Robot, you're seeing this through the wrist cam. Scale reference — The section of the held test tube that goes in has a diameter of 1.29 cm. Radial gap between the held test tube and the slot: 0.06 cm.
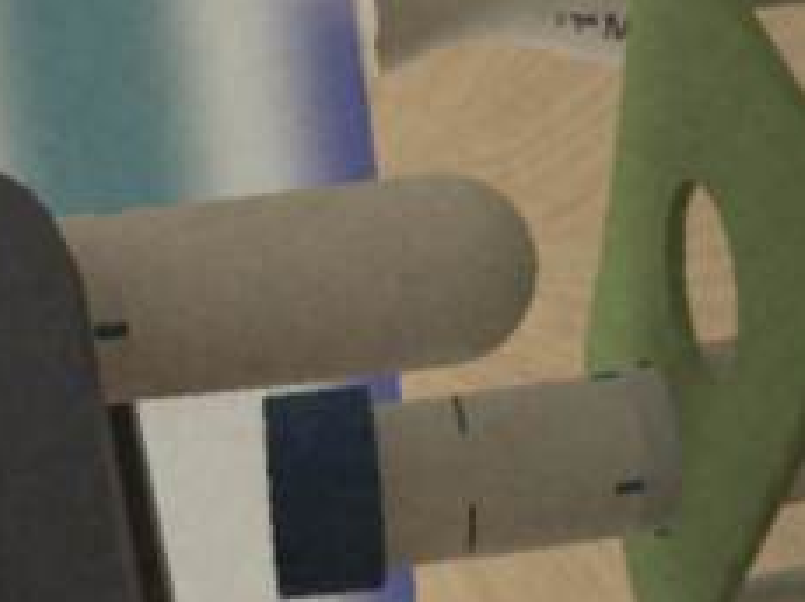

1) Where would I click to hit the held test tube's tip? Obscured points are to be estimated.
(533, 257)
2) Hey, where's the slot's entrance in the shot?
(698, 286)
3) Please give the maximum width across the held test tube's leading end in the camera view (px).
38
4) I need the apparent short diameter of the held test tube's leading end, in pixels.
8
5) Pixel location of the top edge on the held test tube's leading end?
(531, 238)
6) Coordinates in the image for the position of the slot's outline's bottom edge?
(709, 391)
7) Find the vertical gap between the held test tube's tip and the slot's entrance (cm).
1.09
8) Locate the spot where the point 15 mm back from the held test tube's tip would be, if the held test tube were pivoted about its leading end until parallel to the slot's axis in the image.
(314, 285)
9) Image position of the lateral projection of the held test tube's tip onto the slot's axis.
(545, 308)
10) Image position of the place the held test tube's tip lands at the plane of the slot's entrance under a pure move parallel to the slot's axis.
(684, 235)
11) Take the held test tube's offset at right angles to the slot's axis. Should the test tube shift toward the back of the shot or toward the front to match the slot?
Toward the front
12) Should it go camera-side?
Yes.
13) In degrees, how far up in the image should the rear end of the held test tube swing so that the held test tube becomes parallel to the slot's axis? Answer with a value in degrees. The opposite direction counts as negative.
0
